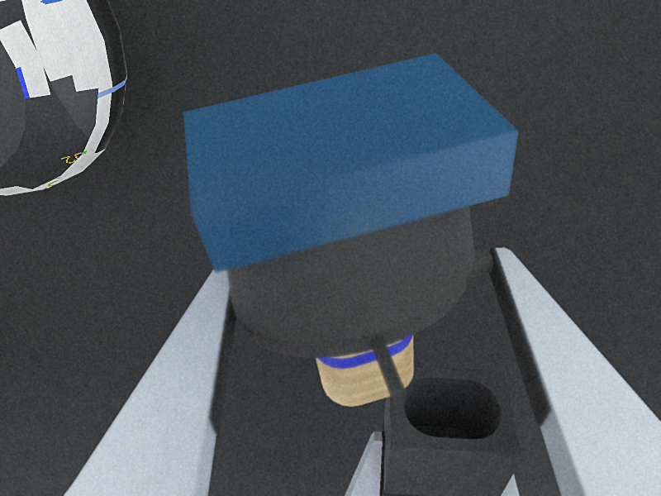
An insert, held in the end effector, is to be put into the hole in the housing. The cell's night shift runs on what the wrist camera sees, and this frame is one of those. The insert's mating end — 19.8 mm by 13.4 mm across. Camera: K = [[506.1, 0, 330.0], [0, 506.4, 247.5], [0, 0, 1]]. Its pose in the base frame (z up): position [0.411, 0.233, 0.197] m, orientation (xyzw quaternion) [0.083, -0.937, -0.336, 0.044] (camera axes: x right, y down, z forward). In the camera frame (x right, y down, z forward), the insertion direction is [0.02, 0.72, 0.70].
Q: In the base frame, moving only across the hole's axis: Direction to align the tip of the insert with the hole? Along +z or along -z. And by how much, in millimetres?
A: 6.6 mm +z
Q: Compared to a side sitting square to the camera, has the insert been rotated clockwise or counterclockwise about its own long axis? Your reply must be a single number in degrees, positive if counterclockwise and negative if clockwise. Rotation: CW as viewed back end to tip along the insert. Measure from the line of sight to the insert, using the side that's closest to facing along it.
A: 10.5
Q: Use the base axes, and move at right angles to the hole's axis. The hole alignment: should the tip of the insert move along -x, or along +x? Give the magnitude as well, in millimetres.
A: 17.1 mm -x
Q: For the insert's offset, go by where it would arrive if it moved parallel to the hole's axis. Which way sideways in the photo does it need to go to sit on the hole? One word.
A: right
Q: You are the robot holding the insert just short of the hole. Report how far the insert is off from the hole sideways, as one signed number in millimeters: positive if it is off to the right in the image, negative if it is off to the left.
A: -18.5 mm
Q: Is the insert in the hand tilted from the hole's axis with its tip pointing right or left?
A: Right
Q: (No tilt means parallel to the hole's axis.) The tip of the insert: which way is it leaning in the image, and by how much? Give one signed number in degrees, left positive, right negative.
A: -5.8°
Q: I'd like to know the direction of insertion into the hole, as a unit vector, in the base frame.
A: [-0.21, 0.97, -0.08]
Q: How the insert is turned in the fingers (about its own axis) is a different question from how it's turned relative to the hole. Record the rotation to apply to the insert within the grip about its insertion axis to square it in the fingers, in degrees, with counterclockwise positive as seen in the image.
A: -13.3°
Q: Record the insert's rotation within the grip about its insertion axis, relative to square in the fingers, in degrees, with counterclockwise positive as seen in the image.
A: +13.3°
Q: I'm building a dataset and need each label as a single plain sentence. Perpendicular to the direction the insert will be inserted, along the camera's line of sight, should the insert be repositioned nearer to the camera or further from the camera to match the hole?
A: It should be repositioned nearer to the camera.
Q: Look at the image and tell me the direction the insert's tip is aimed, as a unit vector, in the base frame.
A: [-0.31, 0.95, -0.07]
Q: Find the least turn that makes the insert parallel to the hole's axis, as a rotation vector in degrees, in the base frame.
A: [-1, -1, -6]
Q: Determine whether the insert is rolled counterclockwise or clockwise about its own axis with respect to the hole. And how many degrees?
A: 18.5° counterclockwise
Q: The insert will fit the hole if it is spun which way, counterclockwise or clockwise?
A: clockwise
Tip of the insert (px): (367, 374)
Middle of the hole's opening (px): (451, 407)
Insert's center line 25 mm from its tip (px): (357, 299)
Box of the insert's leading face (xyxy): [324, 345, 411, 406]
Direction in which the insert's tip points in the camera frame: [0.12, 0.72, 0.69]
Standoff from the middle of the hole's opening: 3.1 mm
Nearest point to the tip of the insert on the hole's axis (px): (453, 399)
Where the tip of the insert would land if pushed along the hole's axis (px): (367, 382)
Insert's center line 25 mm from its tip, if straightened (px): (371, 300)
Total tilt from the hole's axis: 5.9°
